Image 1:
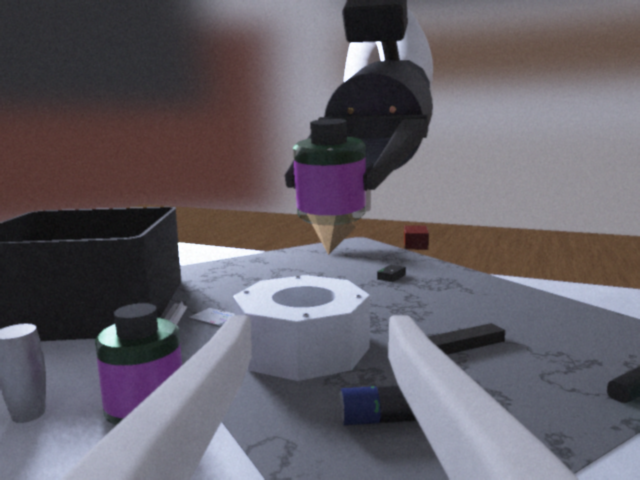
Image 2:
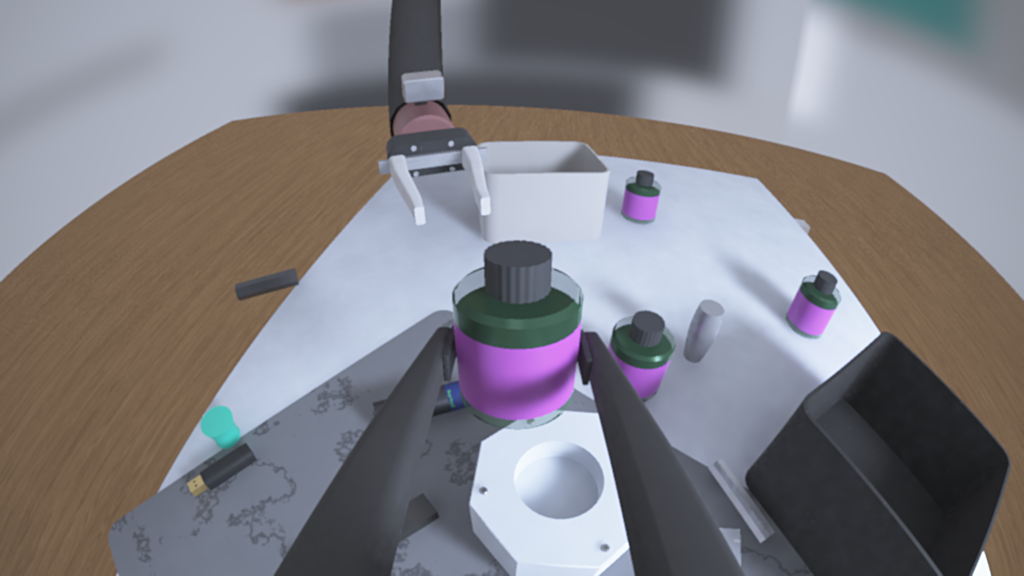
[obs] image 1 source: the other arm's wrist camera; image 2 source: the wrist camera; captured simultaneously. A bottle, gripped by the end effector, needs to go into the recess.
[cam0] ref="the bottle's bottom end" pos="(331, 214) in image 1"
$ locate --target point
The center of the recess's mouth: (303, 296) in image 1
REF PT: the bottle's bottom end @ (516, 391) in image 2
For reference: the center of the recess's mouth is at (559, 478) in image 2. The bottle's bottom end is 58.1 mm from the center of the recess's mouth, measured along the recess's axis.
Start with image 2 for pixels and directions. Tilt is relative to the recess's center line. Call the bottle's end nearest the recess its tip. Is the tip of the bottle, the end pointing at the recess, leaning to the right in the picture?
Yes
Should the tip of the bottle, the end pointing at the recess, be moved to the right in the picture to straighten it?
No
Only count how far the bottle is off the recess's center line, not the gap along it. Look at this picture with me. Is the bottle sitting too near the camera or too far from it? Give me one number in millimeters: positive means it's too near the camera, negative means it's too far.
-4 mm
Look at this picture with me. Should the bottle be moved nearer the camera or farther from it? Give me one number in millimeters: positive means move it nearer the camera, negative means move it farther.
+4 mm
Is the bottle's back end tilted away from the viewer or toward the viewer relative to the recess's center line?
away
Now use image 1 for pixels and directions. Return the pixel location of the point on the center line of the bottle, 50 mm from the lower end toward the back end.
(328, 134)
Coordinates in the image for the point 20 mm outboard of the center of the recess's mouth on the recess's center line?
(303, 267)
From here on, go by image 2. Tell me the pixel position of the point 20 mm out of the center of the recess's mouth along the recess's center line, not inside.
(564, 458)
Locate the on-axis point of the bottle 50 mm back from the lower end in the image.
(517, 273)
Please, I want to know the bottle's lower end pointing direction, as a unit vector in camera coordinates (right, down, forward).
[0.00, 0.88, 0.48]
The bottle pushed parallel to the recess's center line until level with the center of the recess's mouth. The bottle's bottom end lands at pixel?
(513, 464)
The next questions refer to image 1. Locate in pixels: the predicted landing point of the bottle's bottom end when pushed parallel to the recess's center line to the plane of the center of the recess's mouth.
(332, 302)
